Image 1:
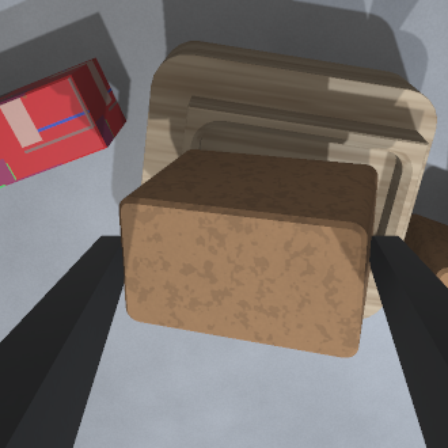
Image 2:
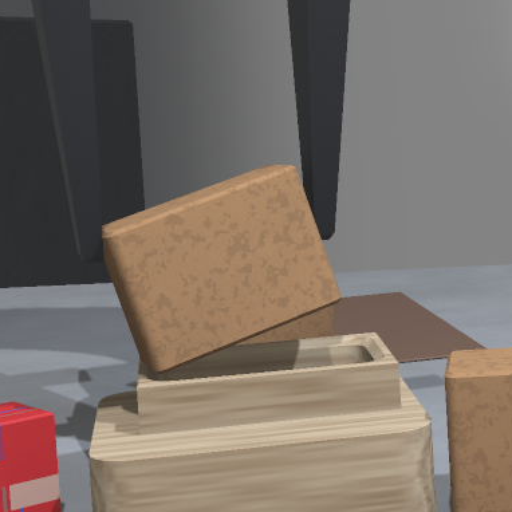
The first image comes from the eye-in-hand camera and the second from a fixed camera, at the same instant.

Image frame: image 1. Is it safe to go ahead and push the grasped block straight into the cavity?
Not yet. Swing the grasped block's back end 15 deg right and 5 deg away from the camera, pivoting on its leading end. Twist it 9 deg clockwise, as seen from its back end. Move the grasped block 4.9 mm right. Then guide it straight in.
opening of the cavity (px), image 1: (294,200)
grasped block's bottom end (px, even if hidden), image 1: (276,209)
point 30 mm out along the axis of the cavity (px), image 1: (305,260)
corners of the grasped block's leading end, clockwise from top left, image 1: (187,151), (374,167), (366,268), (190,245)
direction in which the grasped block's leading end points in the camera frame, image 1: [0.27, -0.30, 0.92]
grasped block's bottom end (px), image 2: (241,331)
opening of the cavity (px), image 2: (264,357)
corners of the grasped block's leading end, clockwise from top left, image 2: (145,361), (315,292), (340,301), (160,374)
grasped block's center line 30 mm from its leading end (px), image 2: (200,217)
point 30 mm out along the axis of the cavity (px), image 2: (257,236)
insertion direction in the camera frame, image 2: [0.05, 1.00, 0.06]
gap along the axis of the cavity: 6.8 mm
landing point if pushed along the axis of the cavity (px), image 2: (243,359)
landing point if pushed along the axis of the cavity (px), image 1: (274,197)

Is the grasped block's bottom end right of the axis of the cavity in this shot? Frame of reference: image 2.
no

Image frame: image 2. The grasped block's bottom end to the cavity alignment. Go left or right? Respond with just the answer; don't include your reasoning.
right
